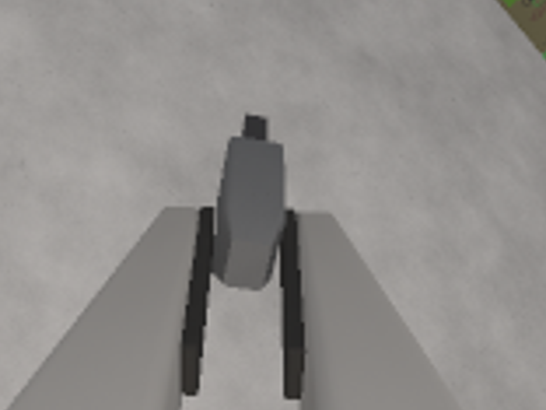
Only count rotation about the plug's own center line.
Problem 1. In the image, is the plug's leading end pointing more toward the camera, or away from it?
away
